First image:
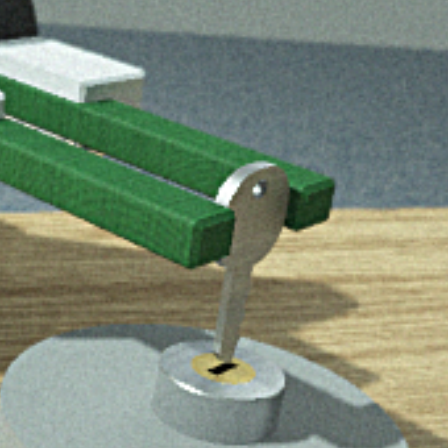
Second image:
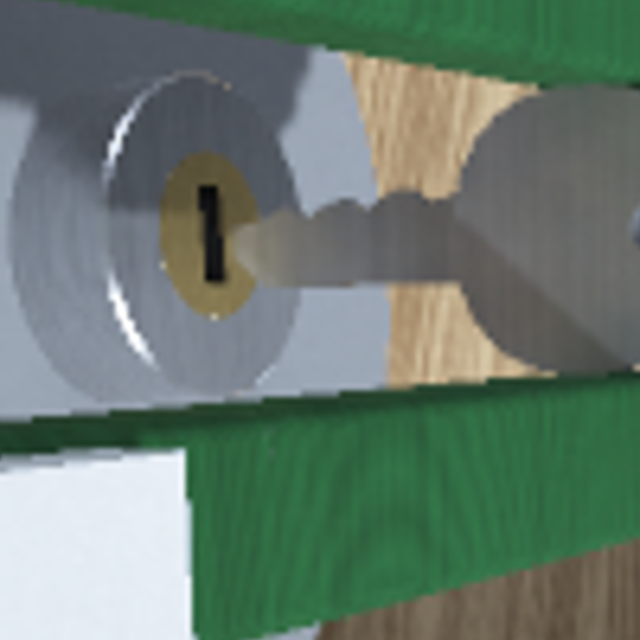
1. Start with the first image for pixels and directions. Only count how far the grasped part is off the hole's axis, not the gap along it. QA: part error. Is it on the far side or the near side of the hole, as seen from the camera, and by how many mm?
Near side, 1.0 mm

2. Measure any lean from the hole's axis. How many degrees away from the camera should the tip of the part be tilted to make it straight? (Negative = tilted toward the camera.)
-3°

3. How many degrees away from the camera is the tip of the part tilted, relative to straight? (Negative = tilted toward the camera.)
3°

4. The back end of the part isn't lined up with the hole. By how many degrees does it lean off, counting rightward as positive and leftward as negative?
-2°

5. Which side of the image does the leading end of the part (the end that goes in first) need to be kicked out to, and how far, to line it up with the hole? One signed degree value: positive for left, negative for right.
2°
